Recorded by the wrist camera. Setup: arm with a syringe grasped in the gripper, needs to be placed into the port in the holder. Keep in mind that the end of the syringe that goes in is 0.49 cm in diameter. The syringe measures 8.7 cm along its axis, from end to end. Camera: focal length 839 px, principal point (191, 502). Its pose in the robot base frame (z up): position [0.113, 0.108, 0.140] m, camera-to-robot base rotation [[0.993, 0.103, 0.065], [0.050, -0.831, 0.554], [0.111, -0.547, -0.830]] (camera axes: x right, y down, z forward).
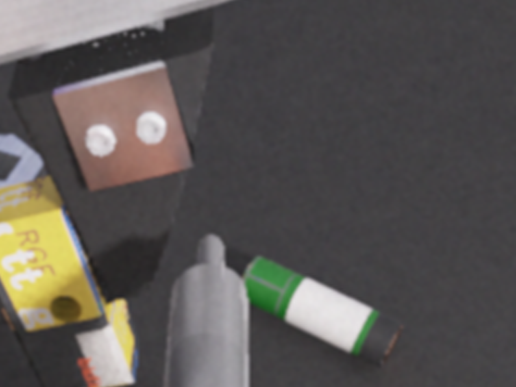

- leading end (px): (210, 245)
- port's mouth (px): (65, 309)
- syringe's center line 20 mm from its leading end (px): (208, 317)
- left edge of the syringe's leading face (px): (199, 243)
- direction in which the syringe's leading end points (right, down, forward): [0.03, -0.74, 0.67]
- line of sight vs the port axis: 36 deg
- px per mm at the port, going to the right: 5.2
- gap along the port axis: 11.9 mm
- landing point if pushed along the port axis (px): (211, 209)
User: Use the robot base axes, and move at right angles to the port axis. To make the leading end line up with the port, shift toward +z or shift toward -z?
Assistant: -z
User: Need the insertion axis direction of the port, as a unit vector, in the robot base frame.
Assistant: [0.00, 0.99, -0.15]
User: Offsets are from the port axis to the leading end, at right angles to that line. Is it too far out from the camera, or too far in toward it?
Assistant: Too far in toward the camera, 25.8 mm.
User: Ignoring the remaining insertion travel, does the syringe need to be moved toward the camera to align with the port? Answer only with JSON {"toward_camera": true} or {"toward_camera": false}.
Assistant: {"toward_camera": false}
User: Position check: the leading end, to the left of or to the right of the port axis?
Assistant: right
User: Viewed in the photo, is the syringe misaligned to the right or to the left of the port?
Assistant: Right
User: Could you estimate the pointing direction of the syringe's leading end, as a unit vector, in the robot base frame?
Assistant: [0.00, 0.99, -0.15]
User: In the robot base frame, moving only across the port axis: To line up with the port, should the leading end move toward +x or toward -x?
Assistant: -x
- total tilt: 0 deg
